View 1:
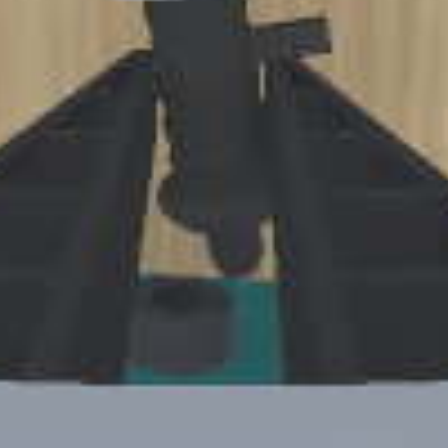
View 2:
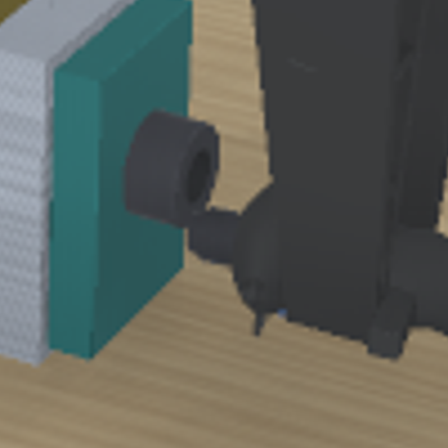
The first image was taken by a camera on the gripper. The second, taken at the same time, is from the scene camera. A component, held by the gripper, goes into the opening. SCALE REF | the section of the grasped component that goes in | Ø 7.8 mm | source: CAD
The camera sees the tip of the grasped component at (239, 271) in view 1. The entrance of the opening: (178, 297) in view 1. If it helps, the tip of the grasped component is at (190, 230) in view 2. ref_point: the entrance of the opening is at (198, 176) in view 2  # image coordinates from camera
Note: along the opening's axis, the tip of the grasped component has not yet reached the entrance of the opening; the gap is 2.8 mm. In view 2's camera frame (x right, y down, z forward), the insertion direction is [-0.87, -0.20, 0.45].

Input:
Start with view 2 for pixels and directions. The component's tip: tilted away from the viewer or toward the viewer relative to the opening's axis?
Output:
Toward

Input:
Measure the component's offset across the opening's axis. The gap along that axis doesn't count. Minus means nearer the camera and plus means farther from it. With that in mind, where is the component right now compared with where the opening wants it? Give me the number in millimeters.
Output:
-5 mm

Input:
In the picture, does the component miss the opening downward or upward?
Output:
It misses downward in the picture.

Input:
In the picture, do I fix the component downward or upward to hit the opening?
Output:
Fix it upward in the picture.
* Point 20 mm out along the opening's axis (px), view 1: (182, 162)
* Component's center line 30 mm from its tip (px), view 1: (205, 63)
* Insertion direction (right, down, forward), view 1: [-0.04, 0.99, 0.16]
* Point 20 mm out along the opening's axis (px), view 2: (327, 212)
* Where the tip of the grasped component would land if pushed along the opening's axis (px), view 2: (172, 224)
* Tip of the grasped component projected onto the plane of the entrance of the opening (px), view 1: (238, 289)
